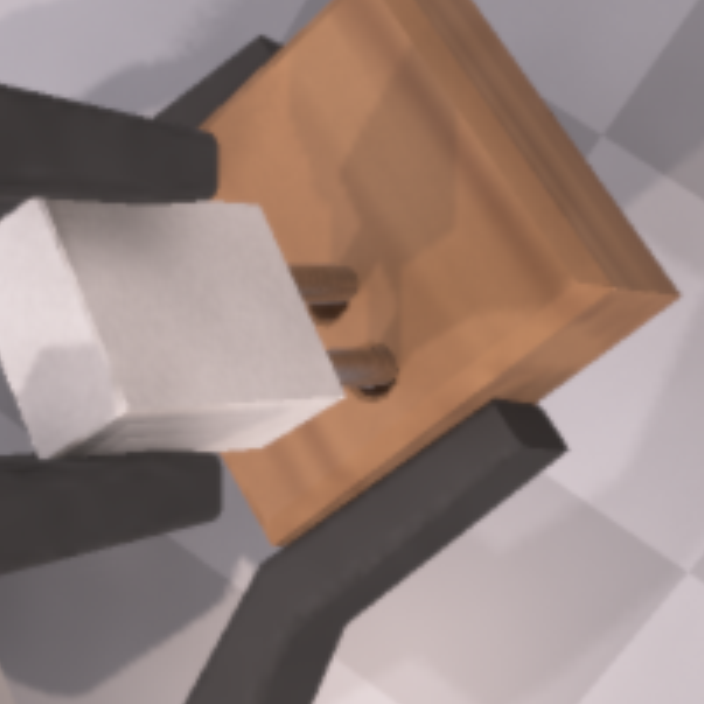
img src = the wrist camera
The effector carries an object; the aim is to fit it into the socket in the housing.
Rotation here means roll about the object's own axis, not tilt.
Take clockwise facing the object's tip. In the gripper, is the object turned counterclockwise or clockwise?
Clockwise
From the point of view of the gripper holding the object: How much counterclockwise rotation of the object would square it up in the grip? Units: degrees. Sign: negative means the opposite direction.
-28
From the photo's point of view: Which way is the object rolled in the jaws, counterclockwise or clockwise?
Counterclockwise
